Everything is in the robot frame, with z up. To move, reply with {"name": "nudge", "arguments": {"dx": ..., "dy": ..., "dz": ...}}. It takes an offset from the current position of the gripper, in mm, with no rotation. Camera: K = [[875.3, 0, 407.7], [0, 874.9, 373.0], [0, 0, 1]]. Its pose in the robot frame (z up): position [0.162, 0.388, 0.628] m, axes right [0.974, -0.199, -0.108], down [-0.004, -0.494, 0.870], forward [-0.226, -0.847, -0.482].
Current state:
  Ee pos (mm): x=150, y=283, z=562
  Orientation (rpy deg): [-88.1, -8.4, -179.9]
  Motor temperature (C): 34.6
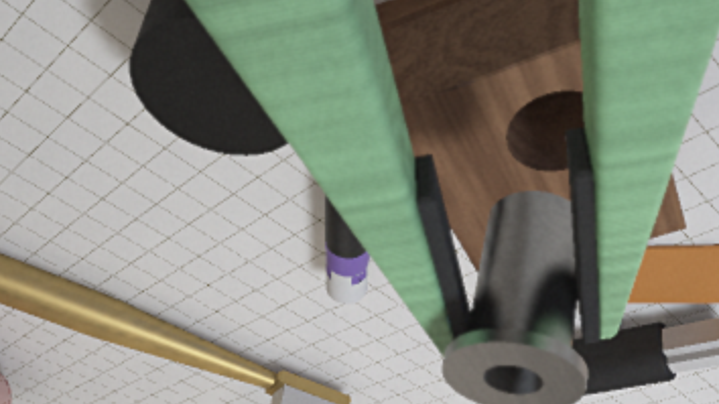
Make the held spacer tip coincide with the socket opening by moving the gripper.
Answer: {"name": "nudge", "arguments": {"dx": 2, "dy": -7, "dz": -25}}

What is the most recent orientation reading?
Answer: [-88.1, -8.4, -179.9]

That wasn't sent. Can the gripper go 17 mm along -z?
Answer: {"name": "nudge", "arguments": {"dx": 0, "dy": 0, "dz": -17}}
